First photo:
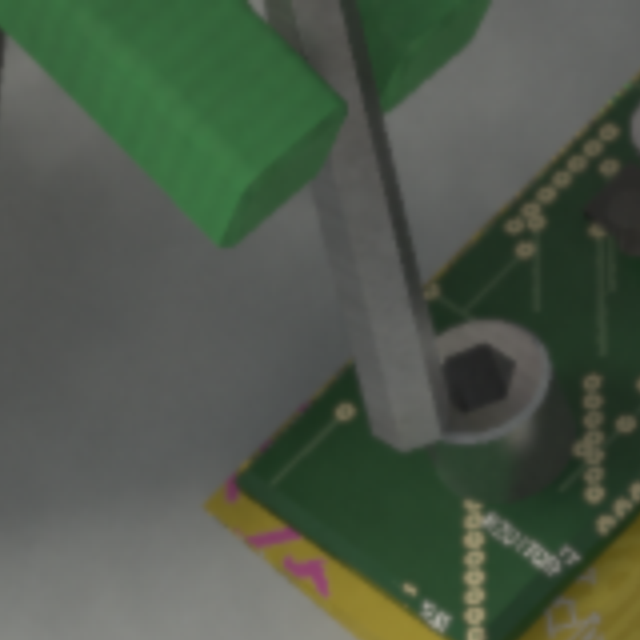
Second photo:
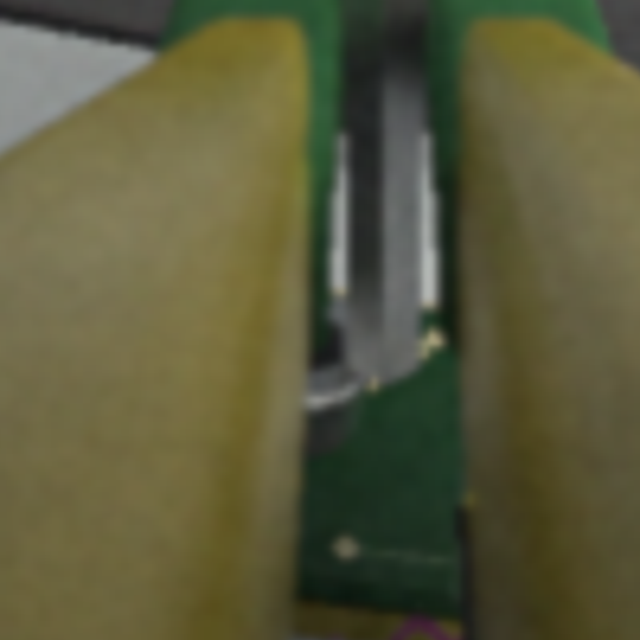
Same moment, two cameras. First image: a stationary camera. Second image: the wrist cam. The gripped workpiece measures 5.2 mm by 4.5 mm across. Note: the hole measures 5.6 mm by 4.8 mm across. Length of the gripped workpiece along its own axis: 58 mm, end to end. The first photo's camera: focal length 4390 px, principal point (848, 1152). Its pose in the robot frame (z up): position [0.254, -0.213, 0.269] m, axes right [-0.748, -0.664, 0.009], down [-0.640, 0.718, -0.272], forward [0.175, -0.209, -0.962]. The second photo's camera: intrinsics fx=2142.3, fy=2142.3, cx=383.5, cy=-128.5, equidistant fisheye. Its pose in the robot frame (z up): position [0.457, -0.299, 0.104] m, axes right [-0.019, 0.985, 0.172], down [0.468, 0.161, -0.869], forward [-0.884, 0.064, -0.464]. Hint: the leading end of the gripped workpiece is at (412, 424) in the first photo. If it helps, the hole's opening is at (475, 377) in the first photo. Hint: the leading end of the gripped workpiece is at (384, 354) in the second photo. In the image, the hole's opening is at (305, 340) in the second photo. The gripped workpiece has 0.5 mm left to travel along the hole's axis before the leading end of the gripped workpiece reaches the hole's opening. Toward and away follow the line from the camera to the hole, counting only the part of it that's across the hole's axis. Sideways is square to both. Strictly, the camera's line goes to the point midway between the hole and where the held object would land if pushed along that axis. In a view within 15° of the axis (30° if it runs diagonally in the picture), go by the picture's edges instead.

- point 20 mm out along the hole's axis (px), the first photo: (386, 179)
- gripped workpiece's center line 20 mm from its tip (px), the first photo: (356, 194)
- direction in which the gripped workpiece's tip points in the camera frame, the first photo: [0.08, 0.54, 0.83]
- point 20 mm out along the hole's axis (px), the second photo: (351, 147)
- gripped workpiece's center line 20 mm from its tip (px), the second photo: (384, 158)
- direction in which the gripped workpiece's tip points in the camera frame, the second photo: [0.00, 0.73, 0.68]
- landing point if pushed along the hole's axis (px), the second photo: (382, 358)
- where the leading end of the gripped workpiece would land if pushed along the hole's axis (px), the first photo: (414, 428)
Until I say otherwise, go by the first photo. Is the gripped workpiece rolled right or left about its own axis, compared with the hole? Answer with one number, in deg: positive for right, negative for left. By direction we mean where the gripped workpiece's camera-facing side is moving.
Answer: 4
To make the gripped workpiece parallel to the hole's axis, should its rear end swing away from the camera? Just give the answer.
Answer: no
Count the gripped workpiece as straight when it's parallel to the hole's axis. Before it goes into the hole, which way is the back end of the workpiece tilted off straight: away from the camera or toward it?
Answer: The back end is tilted 4° away from the camera.
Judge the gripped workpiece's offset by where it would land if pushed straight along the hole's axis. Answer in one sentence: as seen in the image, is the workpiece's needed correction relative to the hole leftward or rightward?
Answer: Its needed correction is rightward.
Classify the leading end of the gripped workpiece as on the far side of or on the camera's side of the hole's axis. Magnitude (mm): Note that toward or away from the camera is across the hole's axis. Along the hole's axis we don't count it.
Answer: 2 mm to the camera's side
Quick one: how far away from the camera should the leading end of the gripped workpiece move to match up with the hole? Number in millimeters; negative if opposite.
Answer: 2
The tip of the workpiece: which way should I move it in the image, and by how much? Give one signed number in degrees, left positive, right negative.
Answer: -8°
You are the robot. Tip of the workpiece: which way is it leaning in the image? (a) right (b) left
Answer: b
